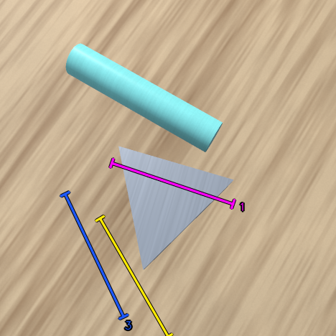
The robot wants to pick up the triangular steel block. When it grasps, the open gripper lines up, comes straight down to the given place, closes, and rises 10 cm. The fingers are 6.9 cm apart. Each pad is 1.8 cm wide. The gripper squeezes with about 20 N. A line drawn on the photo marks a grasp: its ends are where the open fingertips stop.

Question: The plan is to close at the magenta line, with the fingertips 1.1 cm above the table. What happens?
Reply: It's held firmly, and lifts cleanly.
